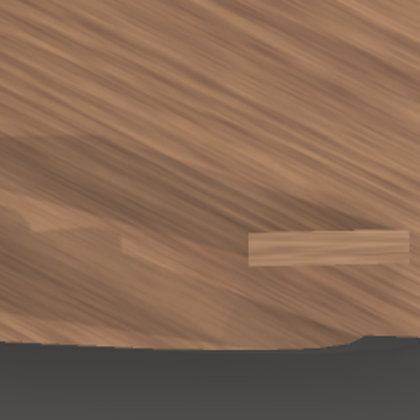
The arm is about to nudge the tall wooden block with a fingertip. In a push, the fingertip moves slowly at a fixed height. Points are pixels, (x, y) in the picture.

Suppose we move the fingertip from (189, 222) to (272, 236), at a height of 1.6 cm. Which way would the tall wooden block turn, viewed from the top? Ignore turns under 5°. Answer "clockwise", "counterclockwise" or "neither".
neither
